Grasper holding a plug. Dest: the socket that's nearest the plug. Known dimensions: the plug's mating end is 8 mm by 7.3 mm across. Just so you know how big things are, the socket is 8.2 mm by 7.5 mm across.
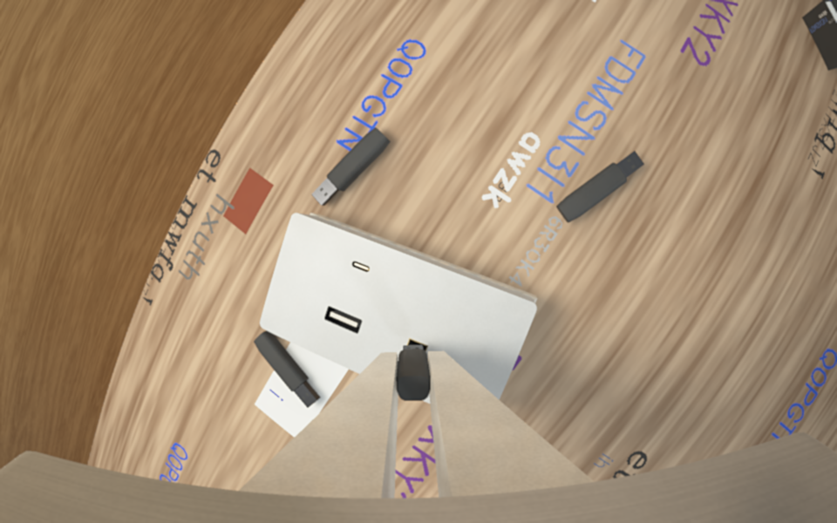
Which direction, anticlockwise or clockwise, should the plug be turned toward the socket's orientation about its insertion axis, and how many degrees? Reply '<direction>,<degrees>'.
clockwise,21
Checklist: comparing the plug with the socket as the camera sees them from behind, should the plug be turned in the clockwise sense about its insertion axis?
Yes
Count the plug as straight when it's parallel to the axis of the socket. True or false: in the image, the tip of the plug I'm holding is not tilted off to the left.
False
